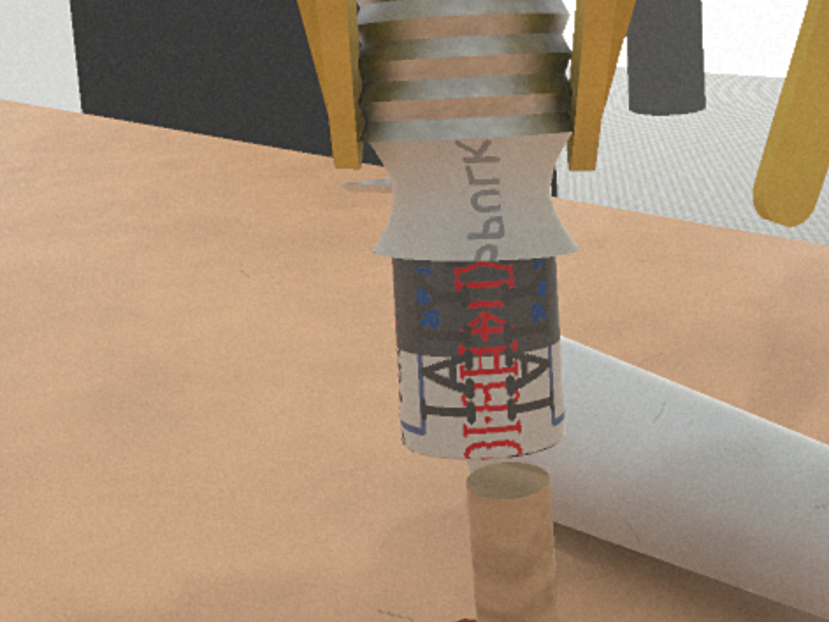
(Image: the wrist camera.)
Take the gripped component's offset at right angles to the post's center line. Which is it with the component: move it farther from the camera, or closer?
Move it farther from the camera, 6.2 mm.
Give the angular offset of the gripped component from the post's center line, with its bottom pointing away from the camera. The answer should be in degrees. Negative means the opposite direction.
-8.4
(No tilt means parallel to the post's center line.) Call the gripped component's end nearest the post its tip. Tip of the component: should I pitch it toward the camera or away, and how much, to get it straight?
Away, 8.4°
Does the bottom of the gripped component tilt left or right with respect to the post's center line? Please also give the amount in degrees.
1.2 deg left
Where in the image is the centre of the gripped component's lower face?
(483, 437)
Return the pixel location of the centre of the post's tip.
(507, 479)
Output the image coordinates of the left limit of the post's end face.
(465, 482)
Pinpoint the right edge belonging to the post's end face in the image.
(549, 477)
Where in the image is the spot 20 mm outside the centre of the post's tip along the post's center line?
(496, 327)
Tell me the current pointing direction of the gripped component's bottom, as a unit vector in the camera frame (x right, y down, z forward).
[0.05, 1.00, -0.03]
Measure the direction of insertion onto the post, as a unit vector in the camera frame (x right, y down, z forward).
[0.08, 0.99, 0.12]
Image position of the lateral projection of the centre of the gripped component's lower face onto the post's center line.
(503, 416)
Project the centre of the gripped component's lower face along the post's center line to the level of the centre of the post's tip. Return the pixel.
(488, 503)
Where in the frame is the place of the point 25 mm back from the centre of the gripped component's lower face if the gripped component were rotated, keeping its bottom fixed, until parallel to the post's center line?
(468, 236)
